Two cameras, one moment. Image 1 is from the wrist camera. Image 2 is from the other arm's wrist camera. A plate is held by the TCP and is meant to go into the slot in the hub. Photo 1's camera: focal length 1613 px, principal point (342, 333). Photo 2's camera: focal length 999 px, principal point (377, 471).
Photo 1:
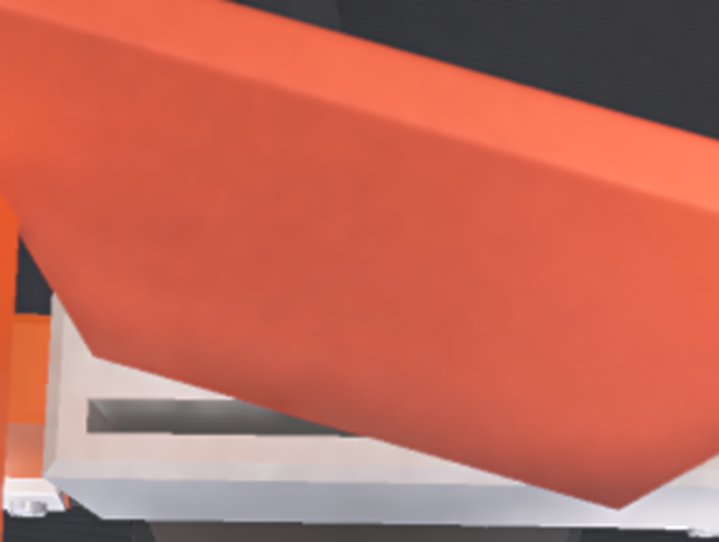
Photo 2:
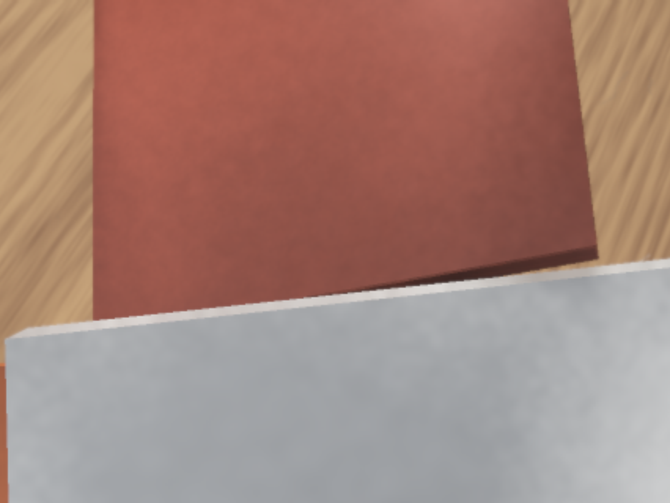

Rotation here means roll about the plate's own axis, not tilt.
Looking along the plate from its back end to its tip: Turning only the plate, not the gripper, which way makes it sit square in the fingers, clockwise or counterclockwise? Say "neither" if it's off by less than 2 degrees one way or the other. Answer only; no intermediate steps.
counterclockwise
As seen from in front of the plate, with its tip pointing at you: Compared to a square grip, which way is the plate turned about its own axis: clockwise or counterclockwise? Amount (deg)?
counterclockwise, 15 degrees
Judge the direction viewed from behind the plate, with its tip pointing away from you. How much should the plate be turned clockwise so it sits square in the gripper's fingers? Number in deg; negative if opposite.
-15
